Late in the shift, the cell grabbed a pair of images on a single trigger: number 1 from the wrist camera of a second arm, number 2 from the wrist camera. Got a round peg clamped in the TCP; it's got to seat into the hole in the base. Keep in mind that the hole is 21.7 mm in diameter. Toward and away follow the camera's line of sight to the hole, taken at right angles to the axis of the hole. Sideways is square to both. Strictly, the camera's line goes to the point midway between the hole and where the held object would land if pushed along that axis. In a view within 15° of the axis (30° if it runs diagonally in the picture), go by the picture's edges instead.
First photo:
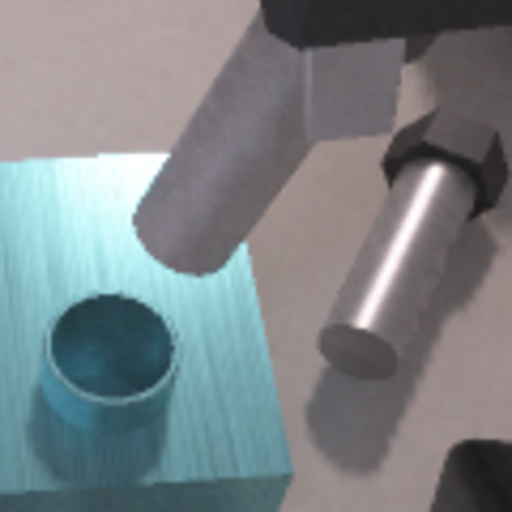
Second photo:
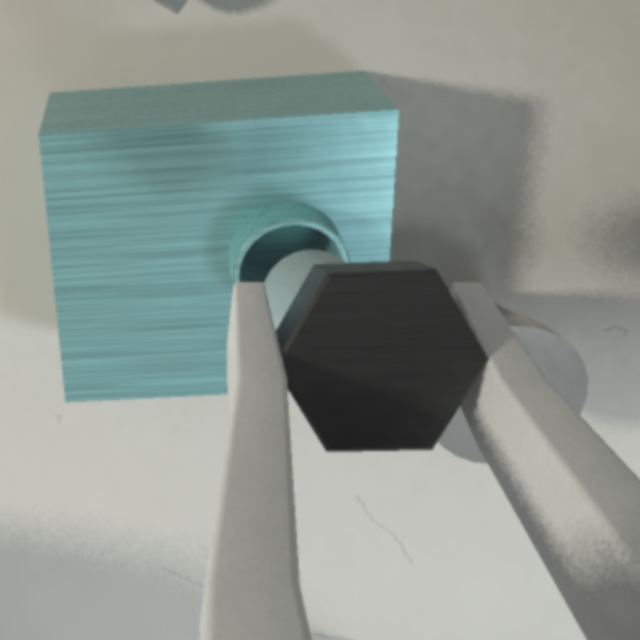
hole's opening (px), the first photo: [112, 345]
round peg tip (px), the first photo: [182, 232]
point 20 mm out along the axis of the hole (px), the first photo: [123, 279]
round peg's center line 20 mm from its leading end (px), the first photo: [238, 150]
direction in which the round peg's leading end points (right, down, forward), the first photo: [-0.29, 0.50, 0.81]
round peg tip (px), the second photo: [310, 297]
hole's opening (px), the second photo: [291, 274]
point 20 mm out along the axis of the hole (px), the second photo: [306, 315]
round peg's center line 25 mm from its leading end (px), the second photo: [333, 319]
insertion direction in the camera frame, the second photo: [0.04, -0.47, 0.88]
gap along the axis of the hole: 30.6 mm
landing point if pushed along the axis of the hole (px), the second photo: [286, 235]
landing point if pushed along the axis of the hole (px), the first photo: [160, 337]
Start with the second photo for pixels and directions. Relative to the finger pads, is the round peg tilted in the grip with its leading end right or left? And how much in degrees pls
4° right
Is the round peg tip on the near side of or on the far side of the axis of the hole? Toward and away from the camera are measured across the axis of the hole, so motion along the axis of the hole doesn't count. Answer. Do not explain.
near side
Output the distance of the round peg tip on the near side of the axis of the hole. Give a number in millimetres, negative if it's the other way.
8.5
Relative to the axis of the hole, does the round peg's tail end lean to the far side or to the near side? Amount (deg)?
16° to the near side
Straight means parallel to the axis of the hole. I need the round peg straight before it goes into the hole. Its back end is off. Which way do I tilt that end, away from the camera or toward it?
Away from the camera.
